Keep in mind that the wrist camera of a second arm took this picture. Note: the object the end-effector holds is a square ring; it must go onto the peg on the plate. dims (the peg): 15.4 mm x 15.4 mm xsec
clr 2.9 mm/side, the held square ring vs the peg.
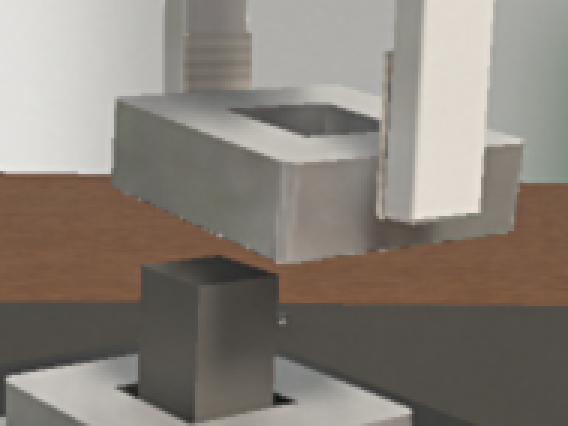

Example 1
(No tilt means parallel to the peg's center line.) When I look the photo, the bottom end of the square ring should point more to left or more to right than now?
right
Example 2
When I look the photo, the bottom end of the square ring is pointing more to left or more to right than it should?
left
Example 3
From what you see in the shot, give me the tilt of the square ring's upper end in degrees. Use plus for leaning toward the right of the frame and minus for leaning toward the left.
2°
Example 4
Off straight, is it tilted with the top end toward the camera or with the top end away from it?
Top toward
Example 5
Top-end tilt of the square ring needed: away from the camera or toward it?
The top end needs tilting 4° away from the camera.
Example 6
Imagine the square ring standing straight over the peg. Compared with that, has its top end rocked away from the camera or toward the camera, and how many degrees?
Toward the camera, 4 degrees.
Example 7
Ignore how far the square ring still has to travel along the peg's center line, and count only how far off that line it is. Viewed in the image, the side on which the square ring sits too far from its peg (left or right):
Right
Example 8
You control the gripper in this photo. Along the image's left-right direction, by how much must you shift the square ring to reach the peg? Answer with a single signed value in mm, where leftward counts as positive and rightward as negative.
+15 mm
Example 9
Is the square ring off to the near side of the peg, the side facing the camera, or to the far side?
far
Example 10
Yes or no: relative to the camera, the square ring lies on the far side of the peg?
Yes
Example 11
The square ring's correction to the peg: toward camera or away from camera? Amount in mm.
Toward camera, 12 mm.
